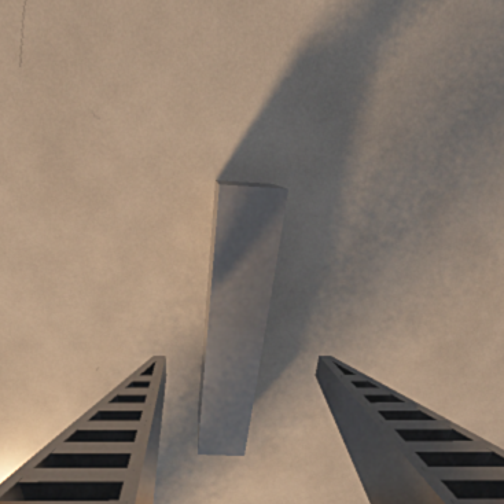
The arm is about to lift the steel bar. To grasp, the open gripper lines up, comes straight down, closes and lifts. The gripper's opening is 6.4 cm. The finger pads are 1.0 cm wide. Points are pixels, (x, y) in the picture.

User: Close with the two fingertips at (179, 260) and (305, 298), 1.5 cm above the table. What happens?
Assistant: It swings in the fingers, since they grip too far from its center of mass.
